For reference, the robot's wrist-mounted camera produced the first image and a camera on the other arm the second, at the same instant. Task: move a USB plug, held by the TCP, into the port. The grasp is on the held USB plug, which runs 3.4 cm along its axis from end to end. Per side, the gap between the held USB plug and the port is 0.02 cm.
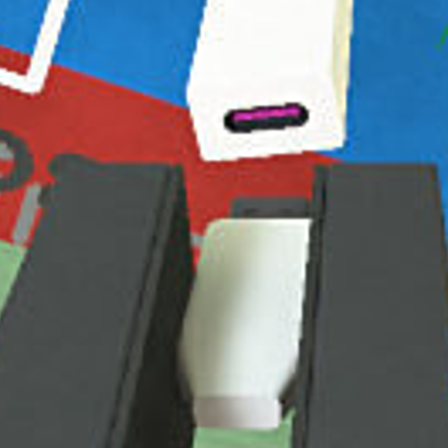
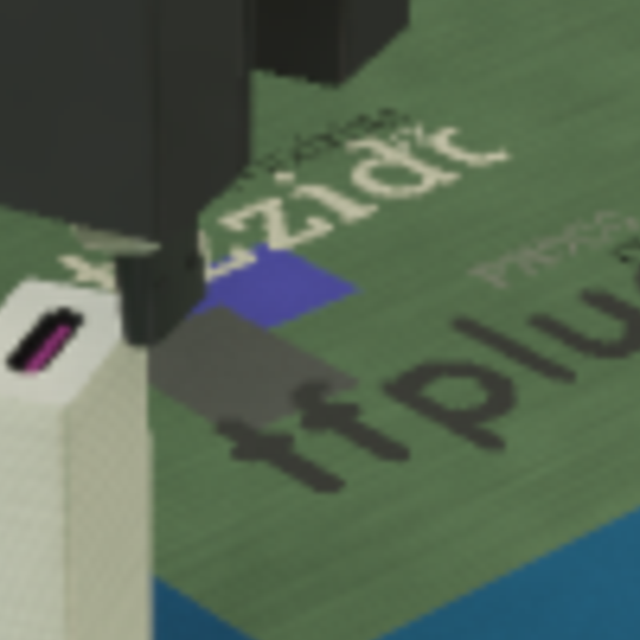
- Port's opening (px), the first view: (266, 118)
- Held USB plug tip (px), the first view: (272, 206)
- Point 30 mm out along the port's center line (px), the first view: (237, 316)
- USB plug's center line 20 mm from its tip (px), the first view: (253, 316)
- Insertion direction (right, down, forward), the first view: [0.00, -0.59, 0.81]
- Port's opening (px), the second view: (45, 340)
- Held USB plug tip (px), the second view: (166, 320)
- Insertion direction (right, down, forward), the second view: [0.01, 0.80, 0.60]
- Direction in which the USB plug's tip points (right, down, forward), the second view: [0.12, 0.83, 0.55]
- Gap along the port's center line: 3 mm
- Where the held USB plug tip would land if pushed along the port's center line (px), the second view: (166, 367)
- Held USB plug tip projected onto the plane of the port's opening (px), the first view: (274, 187)
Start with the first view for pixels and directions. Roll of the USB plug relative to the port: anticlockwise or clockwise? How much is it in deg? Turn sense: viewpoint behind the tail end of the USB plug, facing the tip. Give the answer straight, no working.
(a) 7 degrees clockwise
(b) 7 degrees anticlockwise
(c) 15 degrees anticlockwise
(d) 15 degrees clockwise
a
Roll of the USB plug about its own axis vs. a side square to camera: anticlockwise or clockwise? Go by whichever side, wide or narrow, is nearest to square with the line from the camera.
Anticlockwise
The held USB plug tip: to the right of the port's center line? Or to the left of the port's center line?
Right
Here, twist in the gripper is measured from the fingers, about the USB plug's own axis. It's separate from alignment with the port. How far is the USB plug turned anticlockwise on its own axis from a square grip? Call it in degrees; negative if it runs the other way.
0
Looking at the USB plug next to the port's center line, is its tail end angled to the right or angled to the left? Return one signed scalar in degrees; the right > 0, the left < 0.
-1
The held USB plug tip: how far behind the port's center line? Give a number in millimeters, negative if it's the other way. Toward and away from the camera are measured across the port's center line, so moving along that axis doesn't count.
8
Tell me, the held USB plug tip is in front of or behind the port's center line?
Behind
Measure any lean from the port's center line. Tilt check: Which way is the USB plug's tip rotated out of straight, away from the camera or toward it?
The tip is rotated 7° away from the camera.
